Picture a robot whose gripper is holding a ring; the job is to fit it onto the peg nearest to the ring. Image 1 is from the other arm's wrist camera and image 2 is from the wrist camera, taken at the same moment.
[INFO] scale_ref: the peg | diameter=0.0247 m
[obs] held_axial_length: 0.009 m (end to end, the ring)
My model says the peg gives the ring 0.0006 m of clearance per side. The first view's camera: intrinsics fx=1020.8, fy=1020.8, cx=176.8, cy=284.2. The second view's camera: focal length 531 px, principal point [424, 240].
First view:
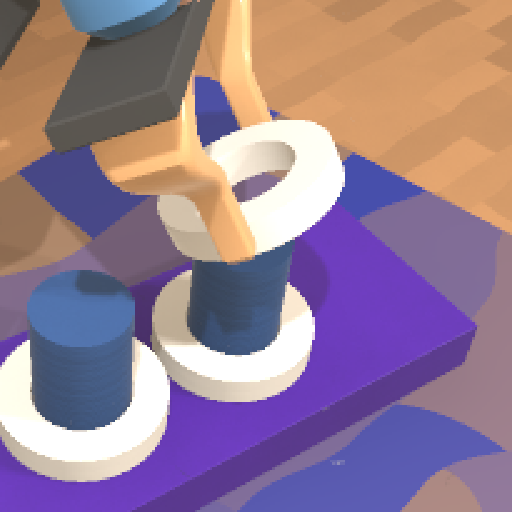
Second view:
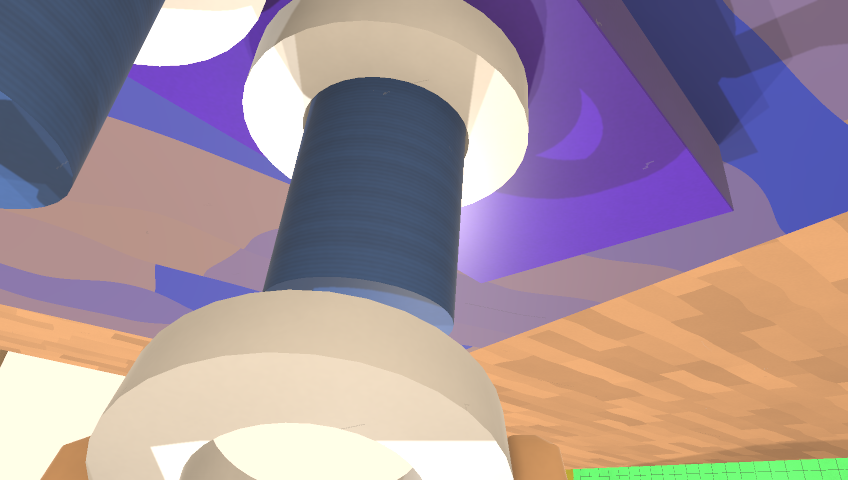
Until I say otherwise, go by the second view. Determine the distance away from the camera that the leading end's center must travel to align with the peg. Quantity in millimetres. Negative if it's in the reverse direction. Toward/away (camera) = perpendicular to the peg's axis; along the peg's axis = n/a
-2.0
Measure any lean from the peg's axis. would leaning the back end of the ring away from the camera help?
yes
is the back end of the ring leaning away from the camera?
no
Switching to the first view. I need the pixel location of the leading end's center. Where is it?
[256, 202]
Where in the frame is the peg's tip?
[244, 238]
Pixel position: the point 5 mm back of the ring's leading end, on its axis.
[248, 185]
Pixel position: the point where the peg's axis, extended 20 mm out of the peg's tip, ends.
[253, 175]
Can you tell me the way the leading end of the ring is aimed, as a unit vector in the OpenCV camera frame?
[0.40, 0.75, 0.53]
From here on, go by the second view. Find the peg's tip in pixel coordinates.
[357, 318]
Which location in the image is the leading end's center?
[319, 433]
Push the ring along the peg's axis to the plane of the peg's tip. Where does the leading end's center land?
[338, 321]
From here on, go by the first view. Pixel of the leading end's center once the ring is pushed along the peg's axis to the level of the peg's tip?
[249, 246]
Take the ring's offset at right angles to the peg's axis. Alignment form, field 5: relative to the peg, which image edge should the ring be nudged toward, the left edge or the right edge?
Left edge
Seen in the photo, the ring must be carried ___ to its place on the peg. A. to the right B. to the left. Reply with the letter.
B
